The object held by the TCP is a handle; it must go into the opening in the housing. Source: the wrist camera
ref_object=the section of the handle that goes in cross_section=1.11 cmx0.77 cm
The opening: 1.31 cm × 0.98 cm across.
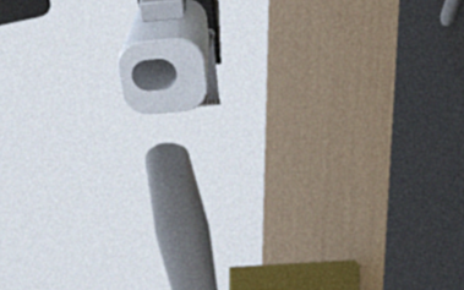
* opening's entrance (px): (154, 75)
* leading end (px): (165, 150)
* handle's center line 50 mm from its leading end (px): (192, 280)
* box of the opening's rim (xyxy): [131, 58, 176, 90]
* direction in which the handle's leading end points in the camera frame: [-0.15, -0.32, 0.94]
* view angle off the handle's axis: 28 deg
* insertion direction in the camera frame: [0.02, -0.35, 0.93]
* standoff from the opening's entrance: 26.7 mm
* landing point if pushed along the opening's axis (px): (172, 105)
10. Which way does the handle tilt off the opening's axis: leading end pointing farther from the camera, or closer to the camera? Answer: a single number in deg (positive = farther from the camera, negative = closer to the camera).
4
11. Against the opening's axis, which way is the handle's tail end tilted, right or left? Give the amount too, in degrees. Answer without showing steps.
right, 9 deg
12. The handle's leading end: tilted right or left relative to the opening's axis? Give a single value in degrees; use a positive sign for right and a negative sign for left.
-9
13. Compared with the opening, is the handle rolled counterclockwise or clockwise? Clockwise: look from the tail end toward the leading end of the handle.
clockwise
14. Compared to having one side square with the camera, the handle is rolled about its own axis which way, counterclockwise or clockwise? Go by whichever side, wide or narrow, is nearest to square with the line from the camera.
clockwise
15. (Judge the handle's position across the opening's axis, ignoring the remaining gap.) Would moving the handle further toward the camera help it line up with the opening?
Yes
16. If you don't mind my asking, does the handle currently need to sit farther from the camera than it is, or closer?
closer
